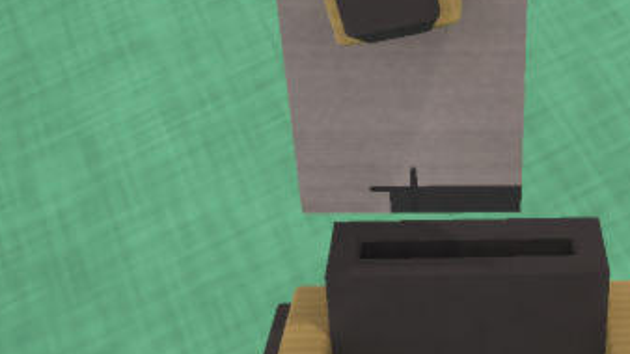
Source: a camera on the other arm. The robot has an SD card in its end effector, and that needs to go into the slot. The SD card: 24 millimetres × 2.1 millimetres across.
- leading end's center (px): (411, 208)
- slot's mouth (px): (466, 245)
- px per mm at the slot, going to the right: 8.3
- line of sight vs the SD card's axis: 49.6°
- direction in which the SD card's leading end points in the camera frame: [0.01, 0.83, 0.56]
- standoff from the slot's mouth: 9.9 mm
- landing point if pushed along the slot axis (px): (415, 279)
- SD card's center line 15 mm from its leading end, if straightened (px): (406, 88)
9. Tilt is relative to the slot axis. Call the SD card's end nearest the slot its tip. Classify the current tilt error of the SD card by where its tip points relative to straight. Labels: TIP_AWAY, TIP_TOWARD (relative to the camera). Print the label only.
TIP_AWAY
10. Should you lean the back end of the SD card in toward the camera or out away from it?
away
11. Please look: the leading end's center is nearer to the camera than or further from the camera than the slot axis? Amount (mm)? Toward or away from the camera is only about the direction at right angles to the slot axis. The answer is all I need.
6.1 mm nearer
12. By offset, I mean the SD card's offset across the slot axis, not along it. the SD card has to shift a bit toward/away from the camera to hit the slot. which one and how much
away, 6.1 mm
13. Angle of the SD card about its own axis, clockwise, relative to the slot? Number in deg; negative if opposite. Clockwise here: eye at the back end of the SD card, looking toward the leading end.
0.7
